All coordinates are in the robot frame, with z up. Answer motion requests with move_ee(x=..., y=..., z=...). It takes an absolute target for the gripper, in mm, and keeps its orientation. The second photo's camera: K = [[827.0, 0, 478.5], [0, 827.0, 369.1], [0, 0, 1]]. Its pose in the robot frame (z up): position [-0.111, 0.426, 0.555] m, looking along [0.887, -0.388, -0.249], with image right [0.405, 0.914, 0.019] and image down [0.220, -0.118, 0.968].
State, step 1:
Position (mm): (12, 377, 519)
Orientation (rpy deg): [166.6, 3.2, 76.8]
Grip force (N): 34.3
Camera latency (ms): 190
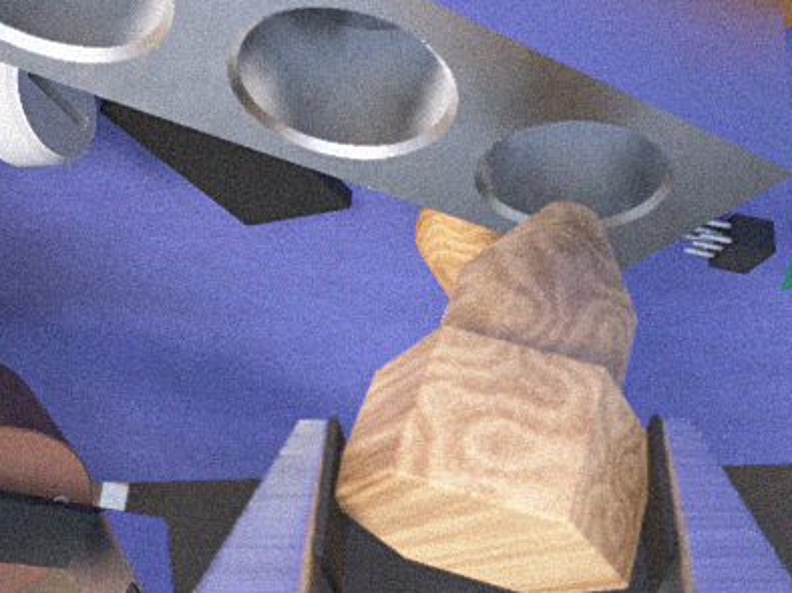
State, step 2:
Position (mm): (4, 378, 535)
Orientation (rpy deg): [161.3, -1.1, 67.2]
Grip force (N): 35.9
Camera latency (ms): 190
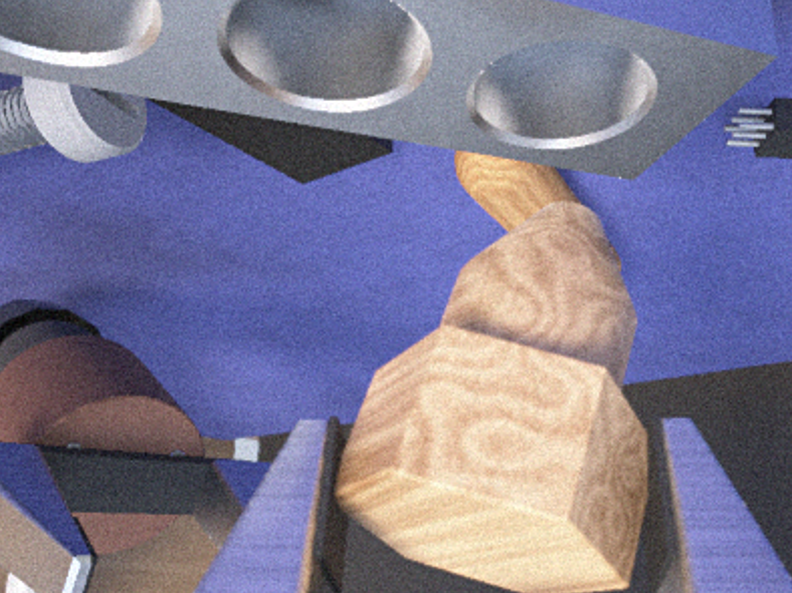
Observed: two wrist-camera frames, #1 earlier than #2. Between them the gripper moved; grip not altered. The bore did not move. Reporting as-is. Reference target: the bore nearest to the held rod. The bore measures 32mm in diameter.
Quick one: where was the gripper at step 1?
(12, 377, 519)
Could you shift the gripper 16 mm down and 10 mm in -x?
move_ee(x=-6, y=378, z=519)
